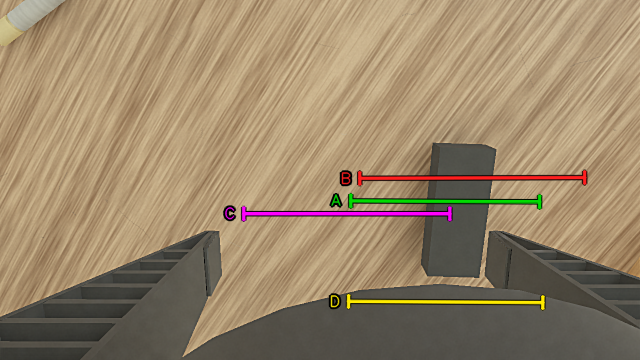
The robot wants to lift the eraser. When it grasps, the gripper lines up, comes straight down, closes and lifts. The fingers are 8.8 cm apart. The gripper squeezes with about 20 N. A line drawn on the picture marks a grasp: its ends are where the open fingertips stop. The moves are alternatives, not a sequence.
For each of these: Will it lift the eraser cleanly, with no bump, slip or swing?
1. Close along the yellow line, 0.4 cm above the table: No
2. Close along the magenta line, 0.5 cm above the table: No
